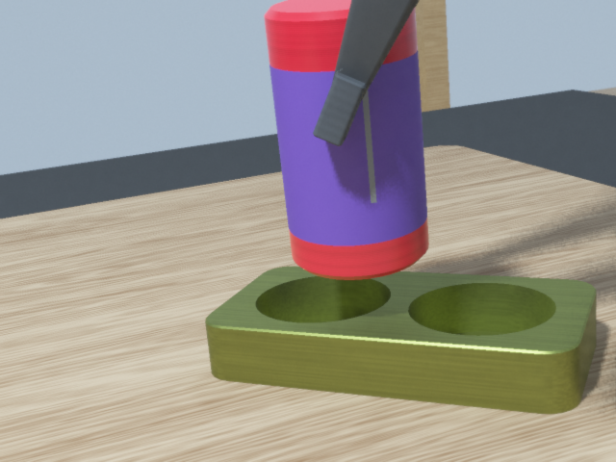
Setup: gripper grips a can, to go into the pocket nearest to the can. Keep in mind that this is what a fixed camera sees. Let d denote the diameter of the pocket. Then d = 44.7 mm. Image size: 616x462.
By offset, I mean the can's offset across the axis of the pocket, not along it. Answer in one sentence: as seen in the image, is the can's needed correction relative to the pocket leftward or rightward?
Its needed correction is leftward.

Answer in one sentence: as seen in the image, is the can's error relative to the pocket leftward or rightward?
Its error is rightward.

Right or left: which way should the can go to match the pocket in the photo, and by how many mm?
Left, 13.1 mm

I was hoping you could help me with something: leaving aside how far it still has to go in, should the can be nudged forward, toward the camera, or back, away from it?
back

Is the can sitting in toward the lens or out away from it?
in

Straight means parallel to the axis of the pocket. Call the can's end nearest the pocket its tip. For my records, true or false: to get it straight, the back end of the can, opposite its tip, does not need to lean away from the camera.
False

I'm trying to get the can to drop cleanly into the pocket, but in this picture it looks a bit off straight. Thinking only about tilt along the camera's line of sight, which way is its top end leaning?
Toward the camera
